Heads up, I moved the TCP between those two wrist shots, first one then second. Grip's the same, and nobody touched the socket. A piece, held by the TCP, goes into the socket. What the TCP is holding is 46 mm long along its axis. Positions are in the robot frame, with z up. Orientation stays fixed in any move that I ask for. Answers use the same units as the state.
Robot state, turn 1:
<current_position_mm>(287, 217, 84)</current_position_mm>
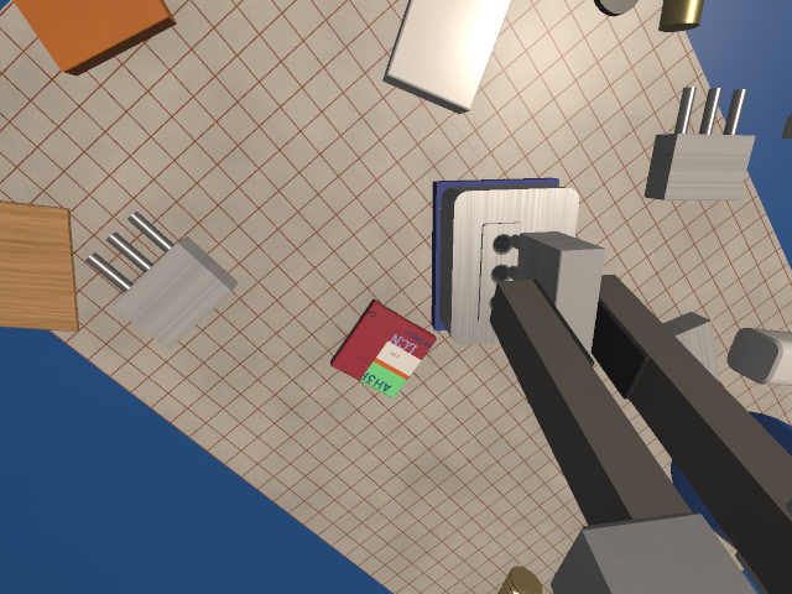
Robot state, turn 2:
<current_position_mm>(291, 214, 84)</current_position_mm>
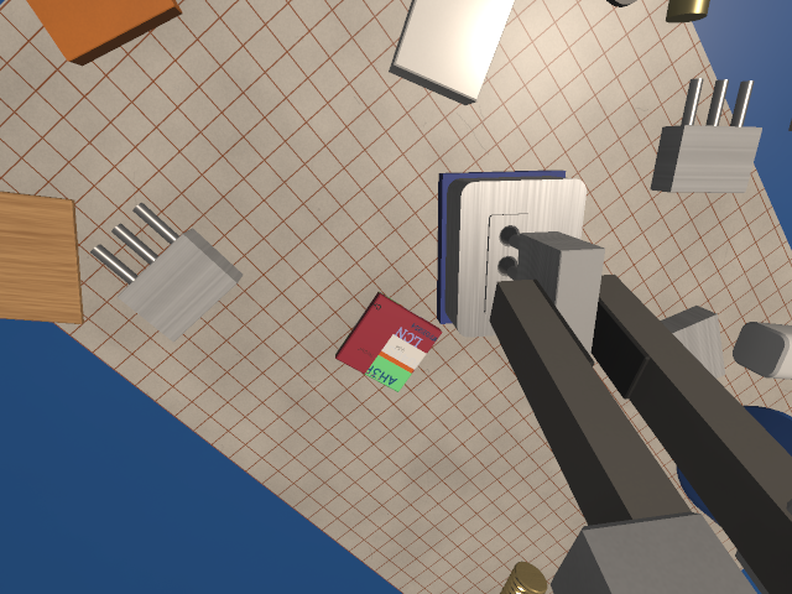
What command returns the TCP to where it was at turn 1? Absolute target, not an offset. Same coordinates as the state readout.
(287, 217, 84)
